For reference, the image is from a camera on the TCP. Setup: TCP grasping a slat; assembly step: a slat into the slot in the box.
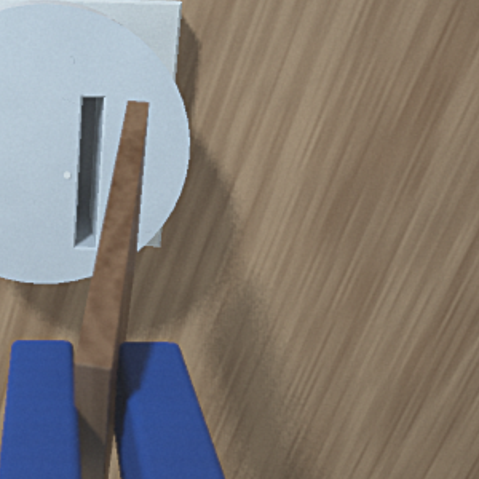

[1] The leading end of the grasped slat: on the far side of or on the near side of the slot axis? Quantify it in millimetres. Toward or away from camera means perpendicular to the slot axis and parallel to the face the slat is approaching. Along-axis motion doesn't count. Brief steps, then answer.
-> Tip at (132, 181), slot at (89, 175)
Gap along the axis ≈ 29.5 mm
Pushed straight in, it lands at (119, 148)
Its miss has a component of 18.1 px to the near side
Scale that way ≈ 3.28 px/mm
Offset = 18.1 / 3.28 = 5.5 mm
=> near side, 5.5 mm
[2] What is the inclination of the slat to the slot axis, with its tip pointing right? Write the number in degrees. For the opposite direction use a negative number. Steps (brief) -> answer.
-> Tip at (132, 181)
50 mm back along its center line: (106, 349)
If it were straight, that would be at (172, 280)
The difference has a component of 82.4 px left
At about 5.88 px/mm, that's 82.4 / 5.88 = 14.0 mm
Its tail end leans asin(14.0 / 50) = 16° that way, so its tip points right
=> 16
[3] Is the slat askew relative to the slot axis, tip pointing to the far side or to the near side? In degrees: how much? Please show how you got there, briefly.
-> Tip at (132, 181)
50 mm back along its center line: (106, 349)
If it were straight, that would be at (172, 280)
The difference has a component of 62.0 px to the far side
At about 5.19 px/mm, that's 62.0 / 5.19 = 11.9 mm
Its tail end leans asin(11.9 / 50) = 14° that way, so its tip points to the near side
=> near side, 14°
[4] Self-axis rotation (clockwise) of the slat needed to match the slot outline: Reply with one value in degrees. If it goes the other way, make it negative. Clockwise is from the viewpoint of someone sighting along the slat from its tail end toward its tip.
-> 1
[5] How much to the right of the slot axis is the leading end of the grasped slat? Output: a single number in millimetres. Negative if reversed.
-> 10.6
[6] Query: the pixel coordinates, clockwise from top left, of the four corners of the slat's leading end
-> (127, 99), (149, 101), (137, 250), (118, 248)
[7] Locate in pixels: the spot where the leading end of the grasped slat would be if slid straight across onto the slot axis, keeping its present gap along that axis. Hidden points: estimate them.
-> (96, 213)
